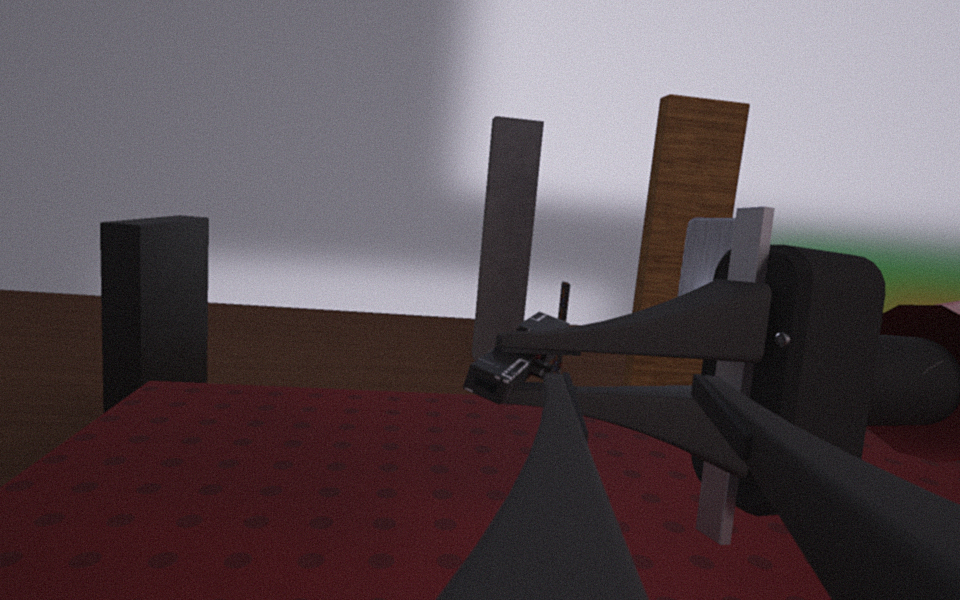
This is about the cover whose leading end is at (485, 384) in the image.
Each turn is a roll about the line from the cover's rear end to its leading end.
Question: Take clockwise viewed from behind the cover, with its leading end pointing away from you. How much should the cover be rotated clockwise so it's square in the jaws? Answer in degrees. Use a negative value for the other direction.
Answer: 14
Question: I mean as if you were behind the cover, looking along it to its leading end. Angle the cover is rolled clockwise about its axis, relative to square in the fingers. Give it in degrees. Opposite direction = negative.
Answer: -14
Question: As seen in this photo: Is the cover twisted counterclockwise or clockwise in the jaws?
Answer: Clockwise
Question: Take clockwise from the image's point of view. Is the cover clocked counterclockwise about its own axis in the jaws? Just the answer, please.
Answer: No
